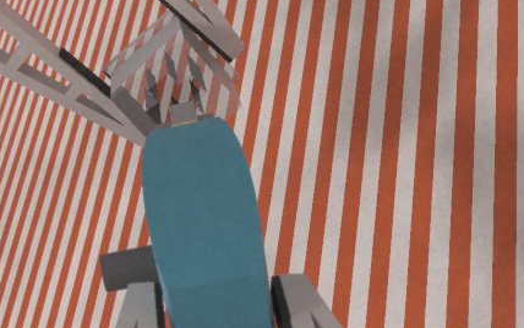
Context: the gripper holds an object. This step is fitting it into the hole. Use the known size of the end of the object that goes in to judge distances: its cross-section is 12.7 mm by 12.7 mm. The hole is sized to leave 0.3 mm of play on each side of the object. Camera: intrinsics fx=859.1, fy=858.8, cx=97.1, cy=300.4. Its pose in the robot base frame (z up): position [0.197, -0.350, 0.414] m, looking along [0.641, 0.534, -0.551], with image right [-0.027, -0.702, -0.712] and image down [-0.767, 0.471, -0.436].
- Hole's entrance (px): (176, 103)
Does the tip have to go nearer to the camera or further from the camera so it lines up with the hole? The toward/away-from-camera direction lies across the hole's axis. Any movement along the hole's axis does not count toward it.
Nearer
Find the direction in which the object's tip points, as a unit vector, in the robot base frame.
[0.96, 0.18, -0.23]
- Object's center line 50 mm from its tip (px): (206, 239)
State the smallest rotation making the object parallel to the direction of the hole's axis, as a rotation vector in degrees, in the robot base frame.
[0, 0, 0]
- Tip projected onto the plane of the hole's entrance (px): (182, 110)
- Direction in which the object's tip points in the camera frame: [0.01, -0.55, 0.84]
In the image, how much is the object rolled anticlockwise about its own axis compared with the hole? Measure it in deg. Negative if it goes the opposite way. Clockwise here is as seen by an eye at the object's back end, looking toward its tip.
-29
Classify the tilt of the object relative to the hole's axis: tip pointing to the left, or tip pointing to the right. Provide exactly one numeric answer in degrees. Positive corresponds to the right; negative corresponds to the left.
0
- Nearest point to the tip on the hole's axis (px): (180, 122)
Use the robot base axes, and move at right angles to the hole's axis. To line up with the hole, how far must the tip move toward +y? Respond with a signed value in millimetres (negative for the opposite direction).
-0.2
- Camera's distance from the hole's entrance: 20.4 cm
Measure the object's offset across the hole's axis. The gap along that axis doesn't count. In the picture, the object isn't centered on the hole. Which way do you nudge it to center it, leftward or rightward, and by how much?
Leftward, 0.9 mm
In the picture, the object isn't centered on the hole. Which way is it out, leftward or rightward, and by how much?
Rightward, 0.9 mm
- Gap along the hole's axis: 11.7 mm
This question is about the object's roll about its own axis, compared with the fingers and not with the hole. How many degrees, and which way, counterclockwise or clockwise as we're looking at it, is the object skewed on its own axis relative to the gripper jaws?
8 degrees counterclockwise
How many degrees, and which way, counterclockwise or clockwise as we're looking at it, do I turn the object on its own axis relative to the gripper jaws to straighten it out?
8 degrees clockwise
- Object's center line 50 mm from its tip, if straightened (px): (206, 239)
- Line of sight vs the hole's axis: 21°
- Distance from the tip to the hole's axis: 2.1 mm
